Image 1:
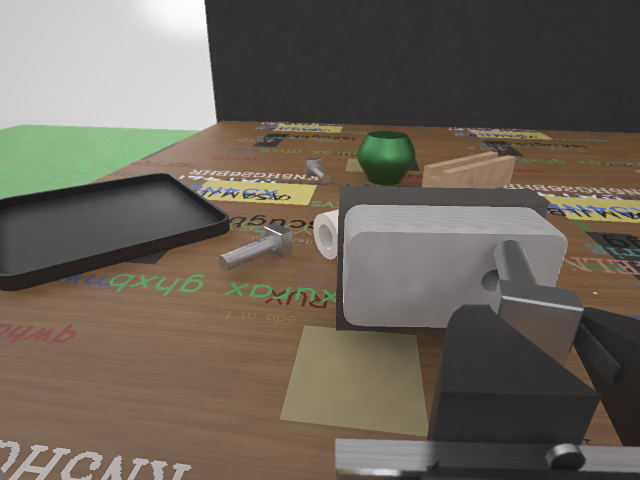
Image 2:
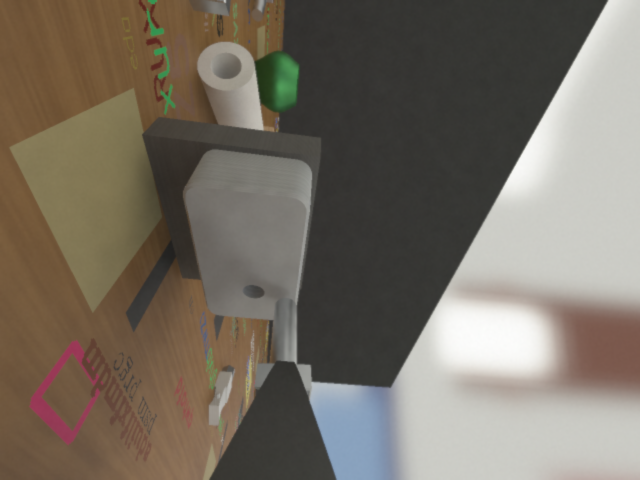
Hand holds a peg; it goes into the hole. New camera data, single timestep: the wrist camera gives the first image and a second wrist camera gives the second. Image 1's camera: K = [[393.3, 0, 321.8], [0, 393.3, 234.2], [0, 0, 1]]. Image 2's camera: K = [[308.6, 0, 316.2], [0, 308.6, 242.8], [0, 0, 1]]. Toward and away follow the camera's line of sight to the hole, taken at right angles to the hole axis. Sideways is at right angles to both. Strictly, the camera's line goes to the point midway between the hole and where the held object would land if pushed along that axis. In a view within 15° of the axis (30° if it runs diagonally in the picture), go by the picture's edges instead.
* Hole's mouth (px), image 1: (494, 280)
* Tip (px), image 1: (509, 253)
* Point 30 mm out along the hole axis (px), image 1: (529, 330)
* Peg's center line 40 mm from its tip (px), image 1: (527, 313)
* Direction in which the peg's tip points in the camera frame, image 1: [0.30, -0.36, 0.88]
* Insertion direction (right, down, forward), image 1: [0.03, -0.43, 0.90]
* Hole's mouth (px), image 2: (253, 291)
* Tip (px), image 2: (285, 306)
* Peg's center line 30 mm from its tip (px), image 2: (283, 358)
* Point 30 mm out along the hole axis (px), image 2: (241, 351)
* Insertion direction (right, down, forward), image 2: [0.02, -0.70, 0.72]
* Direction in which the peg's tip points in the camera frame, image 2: [-0.06, -0.48, 0.88]
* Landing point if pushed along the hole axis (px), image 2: (286, 294)
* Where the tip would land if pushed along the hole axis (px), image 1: (502, 244)

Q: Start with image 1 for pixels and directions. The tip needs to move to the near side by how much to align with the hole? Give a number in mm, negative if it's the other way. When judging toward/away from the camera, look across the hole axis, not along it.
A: -12.3

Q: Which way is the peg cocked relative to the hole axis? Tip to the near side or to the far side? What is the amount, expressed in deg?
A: Far side, 12.7 degrees

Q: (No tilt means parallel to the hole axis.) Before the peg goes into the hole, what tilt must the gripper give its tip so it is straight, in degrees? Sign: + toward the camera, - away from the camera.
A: +12.7°

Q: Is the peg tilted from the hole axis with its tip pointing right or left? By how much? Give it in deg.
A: Right, 10.0 degrees

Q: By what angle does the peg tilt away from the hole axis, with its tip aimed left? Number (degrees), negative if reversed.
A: -10.0

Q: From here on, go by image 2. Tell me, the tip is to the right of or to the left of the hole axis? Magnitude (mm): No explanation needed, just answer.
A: Right, 15.8 mm

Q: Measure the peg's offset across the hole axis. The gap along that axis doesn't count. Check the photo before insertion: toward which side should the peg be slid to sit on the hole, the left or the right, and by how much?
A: The left, 15.8 mm
